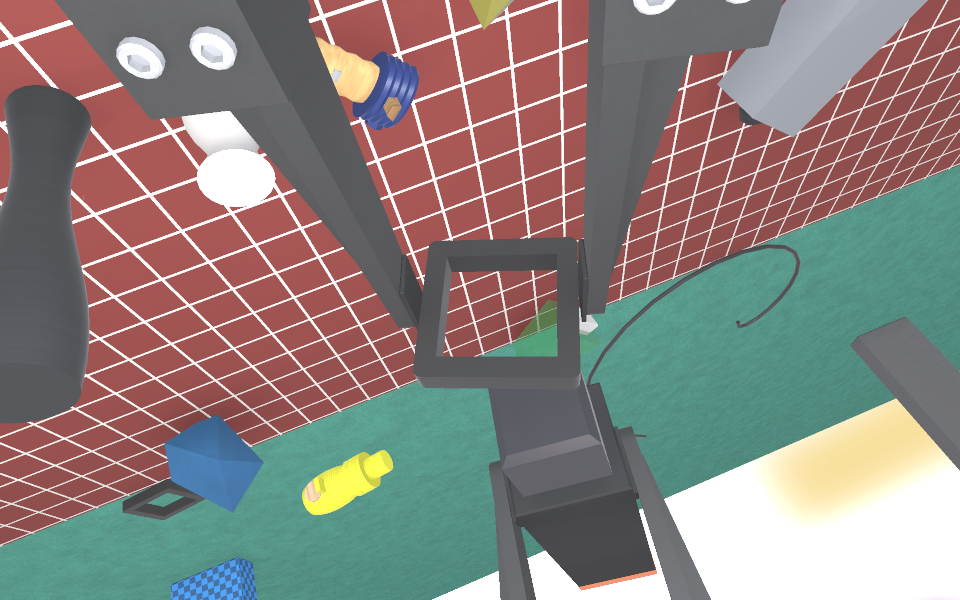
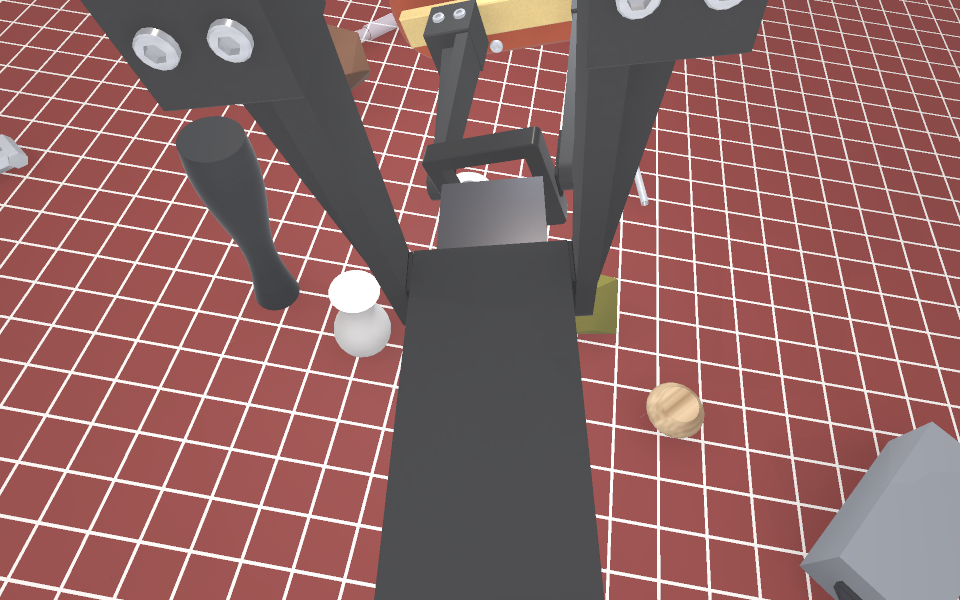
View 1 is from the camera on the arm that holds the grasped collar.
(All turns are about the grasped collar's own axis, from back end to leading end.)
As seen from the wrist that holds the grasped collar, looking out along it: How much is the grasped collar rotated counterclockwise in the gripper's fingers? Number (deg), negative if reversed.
-4.2

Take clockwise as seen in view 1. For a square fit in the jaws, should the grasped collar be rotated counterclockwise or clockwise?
counterclockwise

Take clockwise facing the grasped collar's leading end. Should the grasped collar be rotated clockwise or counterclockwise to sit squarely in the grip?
clockwise
